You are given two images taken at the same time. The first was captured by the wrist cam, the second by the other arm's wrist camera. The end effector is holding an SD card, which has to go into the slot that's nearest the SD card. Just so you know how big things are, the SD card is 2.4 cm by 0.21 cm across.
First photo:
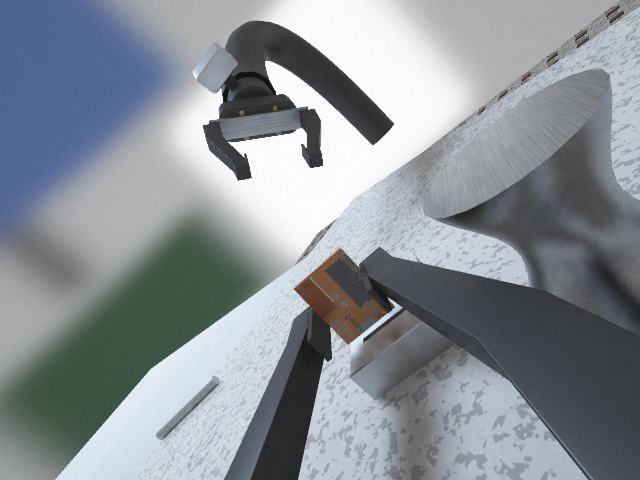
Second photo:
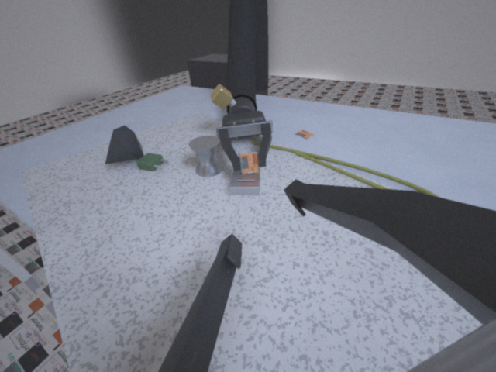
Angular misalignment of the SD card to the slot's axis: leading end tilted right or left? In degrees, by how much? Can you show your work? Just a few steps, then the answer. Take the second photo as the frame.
Leading end at (250, 172)
30 mm back along its center line: (248, 154)
If it were straight, that would be at (249, 154)
The difference has a component of 1.2 px left
At about 0.74 px/mm, that's 1.2 / 0.74 = 1.6 mm
Its back end leans asin(1.6 / 30) = 3° that way, so its leading end points right
So: 3° right
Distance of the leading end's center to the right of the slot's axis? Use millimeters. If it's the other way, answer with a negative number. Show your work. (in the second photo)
Leading end at (250, 172), slot at (246, 173)
Gap along the axis ≈ 2.2 mm
Pushed straight in, it lands at (250, 174)
Its miss has a component of 4.0 px right
Scale that way ≈ 0.69 px/mm
Offset = 4.0 / 0.69 = 5.8 mm
So: +5.8
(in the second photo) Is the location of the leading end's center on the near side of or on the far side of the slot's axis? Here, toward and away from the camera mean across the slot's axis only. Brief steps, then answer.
The second photo: leading end at (250, 172), slot at (246, 173)
The first photo: leading end at (371, 325), slot at (386, 322)
Let g be the gap along the axis, d the offset away from the second photo's camera, and s the offset to the right in the second photo
s ≈ 5.8 mm
In the second photo it looks 0.4 mm out along the axis: 0.83 g + 0.56 d - 0.01 s = 0.4
In the first photo it looks 3.5 mm out along the axis: 0.91 g - 0.41 d + 0.1 s = 3.5
Solving: g = 2.1 mm, d = -2.4 mm
So: Near side
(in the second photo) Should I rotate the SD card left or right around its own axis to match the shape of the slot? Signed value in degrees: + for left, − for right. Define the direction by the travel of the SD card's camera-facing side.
+8
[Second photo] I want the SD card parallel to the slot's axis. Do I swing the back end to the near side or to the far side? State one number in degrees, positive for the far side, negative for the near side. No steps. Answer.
0
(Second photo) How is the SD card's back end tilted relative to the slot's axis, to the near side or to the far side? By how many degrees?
0°
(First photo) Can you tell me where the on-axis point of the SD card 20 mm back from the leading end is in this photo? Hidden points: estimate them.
(337, 289)
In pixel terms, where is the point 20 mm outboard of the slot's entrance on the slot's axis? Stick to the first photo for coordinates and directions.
(350, 287)
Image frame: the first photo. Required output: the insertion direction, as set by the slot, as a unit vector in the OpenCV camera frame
[0.71, 0.68, 0.17]
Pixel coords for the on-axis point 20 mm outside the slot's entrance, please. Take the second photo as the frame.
(245, 161)
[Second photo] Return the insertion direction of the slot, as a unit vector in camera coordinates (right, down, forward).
[0.05, 0.79, 0.61]
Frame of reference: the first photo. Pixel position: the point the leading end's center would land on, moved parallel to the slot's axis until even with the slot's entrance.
(375, 328)
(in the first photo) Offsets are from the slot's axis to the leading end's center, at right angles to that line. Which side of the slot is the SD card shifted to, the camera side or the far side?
The far side, 3.8 mm.
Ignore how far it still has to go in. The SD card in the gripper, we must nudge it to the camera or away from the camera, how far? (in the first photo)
To the camera, 3.8 mm.
